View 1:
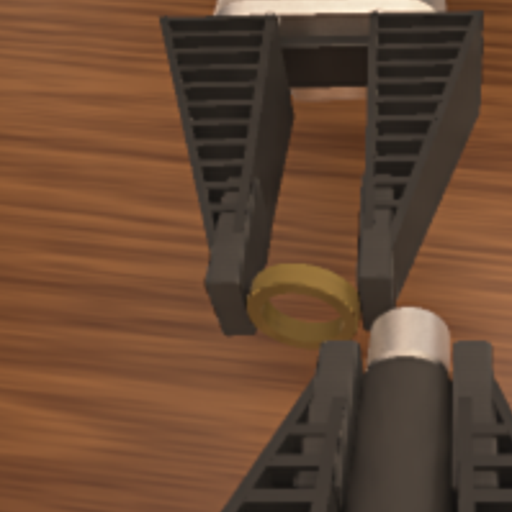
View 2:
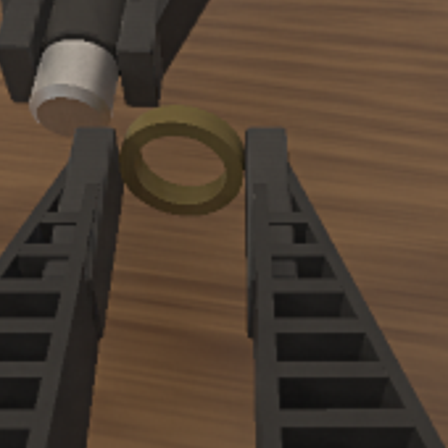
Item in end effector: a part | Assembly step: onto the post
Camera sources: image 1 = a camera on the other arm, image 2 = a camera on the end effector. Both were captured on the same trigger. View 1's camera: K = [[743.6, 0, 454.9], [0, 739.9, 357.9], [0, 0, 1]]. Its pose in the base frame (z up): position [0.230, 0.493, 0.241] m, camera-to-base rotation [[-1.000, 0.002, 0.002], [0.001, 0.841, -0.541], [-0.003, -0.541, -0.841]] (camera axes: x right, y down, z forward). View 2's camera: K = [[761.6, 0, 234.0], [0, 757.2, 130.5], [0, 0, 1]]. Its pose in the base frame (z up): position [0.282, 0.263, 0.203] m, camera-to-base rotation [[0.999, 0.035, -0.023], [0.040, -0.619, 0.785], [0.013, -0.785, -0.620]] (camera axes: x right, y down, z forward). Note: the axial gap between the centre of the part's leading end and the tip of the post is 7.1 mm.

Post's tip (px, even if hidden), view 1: (410, 331)
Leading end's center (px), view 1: (302, 318)
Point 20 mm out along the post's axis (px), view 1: (414, 278)
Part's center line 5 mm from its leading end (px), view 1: (306, 302)
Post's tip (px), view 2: (68, 118)
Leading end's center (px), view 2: (184, 153)
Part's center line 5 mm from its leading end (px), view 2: (181, 168)
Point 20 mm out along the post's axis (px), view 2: (51, 192)
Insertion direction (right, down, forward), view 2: [0.04, -0.78, 0.62]
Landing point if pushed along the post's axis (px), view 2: (187, 128)
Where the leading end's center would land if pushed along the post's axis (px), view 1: (298, 338)

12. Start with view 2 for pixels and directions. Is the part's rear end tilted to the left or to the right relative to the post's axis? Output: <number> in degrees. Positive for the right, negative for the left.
-7

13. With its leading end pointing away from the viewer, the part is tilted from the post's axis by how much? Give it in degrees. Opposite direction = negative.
+11

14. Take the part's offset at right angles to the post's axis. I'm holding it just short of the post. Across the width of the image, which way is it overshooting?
To the right.

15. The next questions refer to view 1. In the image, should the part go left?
No
